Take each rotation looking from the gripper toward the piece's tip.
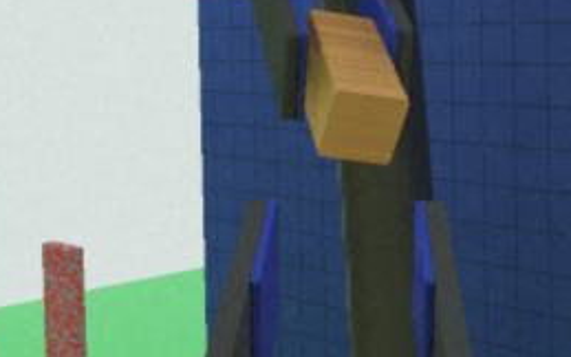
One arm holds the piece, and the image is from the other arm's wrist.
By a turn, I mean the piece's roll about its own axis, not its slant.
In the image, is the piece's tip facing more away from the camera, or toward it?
Toward
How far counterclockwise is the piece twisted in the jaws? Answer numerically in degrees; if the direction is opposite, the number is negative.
11.4
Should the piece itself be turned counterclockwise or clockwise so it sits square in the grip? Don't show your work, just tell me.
Clockwise
